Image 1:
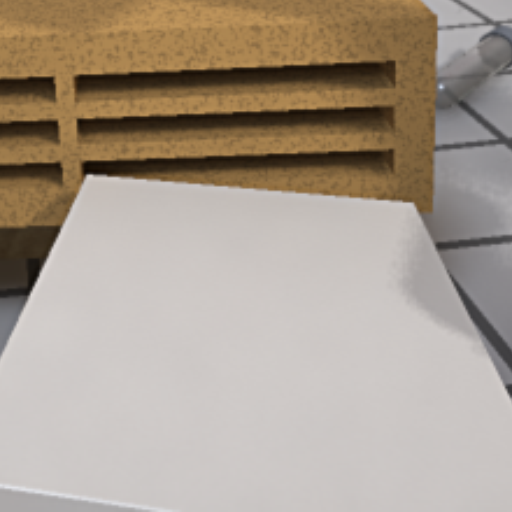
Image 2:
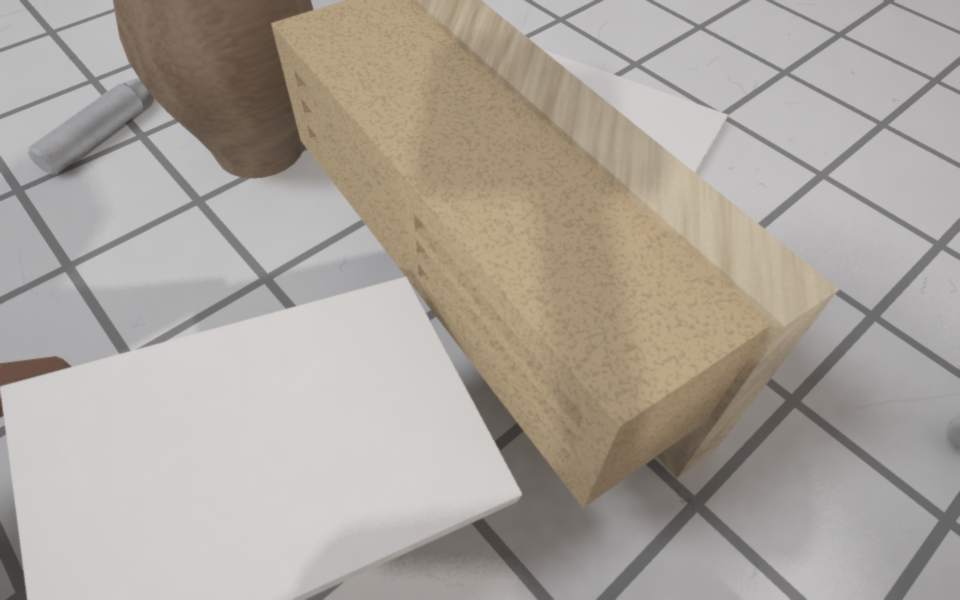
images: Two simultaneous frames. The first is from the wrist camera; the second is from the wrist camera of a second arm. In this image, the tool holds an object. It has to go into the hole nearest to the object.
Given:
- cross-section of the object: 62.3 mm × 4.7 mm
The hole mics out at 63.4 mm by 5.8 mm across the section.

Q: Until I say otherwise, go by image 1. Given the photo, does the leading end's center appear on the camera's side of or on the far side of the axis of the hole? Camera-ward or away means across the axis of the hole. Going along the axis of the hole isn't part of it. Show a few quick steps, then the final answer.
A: Image 1: leading end at (244,199), hole at (235,168)
Image 2: leading end at (457,379), hole at (486,356)
Let g be the gap along the axis, d the offset away from image 1's camera, and s the offset to the right in image 1
s ≈ 0.3 mm
In image 1 it looks 6.1 mm out along the axis: 0.48 g + 0.88 d = 6.1
In image 2 it looks 8.7 mm out along the axis: 0.95 g + 0.25 d - 0.19 s = 8.7
Solving: g = 8.6 mm, d = 2.2 mm
=> far side

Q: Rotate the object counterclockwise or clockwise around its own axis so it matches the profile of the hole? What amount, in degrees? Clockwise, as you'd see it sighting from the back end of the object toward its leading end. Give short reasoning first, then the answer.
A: Across its leading end, its midline runs from (87,185) to (412,214)
Matched to the hole, that would run from (87,197) to (412,202)
So it's rolled about 4° clockwise
=> counterclockwise, 4°

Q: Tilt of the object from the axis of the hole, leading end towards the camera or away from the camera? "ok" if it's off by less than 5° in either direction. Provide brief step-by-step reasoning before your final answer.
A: If it were straight, the object would be seen about 31° from end-on
It's seen about 21° from end-on
Its back end leans 31 - 21 = 10° towards the camera, so its leading end points away from the camera
=> away

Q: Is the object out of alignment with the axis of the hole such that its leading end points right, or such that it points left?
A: right

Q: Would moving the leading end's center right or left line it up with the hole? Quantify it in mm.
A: left, 0.3 mm

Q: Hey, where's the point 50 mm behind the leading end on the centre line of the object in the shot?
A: (246,334)

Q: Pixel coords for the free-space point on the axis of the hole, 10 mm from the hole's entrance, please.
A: (241,193)

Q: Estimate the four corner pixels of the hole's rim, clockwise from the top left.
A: (79,161), (394,149), (394,175), (81,186)

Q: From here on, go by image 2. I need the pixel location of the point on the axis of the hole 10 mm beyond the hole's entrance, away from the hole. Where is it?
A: (451,376)

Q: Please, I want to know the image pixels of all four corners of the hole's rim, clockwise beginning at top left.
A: (417,263), (570,455), (566,465), (419,277)

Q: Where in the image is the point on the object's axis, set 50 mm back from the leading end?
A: (243,455)

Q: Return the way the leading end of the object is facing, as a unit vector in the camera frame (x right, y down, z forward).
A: [0.87, -0.26, 0.41]

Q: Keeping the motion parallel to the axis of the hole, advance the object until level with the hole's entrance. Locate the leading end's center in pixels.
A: (487,362)

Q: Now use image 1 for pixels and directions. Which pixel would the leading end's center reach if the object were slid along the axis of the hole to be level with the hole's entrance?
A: (239,177)

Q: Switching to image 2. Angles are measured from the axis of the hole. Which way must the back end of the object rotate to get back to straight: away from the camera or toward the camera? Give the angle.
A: Away from the camera, 5°
